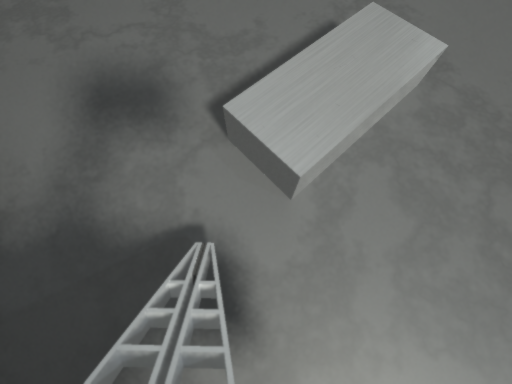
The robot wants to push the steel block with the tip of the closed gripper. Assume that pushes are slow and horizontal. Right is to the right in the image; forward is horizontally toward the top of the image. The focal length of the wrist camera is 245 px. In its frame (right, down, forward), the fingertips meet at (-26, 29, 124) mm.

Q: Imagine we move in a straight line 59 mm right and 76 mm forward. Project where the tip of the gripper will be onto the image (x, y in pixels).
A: (309, 125)

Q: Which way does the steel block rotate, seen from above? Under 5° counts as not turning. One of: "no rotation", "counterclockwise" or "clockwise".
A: no rotation

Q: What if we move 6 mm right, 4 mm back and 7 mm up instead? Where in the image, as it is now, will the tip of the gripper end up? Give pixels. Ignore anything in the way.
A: (214, 255)

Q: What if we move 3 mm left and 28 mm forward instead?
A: (203, 196)

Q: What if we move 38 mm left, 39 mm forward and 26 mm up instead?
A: (120, 154)
